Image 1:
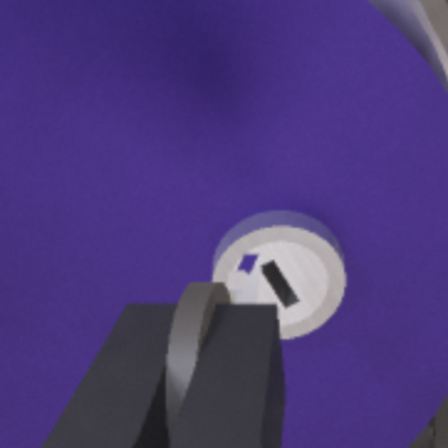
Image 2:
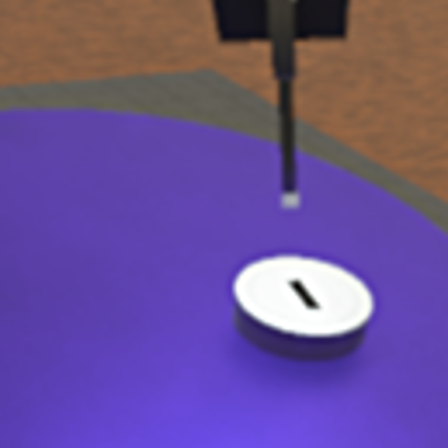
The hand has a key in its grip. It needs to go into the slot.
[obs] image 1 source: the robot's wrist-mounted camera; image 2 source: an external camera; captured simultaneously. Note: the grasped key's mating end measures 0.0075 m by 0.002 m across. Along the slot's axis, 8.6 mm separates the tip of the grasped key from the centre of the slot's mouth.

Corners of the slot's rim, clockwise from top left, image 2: (284, 280), (300, 278), (324, 310), (308, 312)
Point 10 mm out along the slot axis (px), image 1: (281, 323)
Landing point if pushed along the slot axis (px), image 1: (252, 229)
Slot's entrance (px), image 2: (304, 295)
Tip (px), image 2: (290, 203)
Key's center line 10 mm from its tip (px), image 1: (237, 297)

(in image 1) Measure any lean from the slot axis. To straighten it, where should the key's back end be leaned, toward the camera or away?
It should be leaned away from the camera.
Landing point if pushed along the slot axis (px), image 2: (281, 257)
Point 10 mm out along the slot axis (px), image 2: (315, 231)

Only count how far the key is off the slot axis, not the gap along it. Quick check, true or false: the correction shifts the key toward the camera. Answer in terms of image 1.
False

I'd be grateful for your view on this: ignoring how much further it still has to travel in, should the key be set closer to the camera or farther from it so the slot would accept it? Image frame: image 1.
farther

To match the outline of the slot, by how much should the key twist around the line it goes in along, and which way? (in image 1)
Anticlockwise, 24.6°.

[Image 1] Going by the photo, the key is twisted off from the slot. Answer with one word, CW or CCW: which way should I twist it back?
CCW
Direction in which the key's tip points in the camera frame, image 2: [0.01, 0.89, 0.46]
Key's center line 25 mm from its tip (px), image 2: (283, 27)
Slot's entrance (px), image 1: (279, 284)

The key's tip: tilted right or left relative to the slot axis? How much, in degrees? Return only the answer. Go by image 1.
Right, 10.8°
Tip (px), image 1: (252, 262)
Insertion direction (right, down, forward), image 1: [-0.18, -0.39, 0.90]
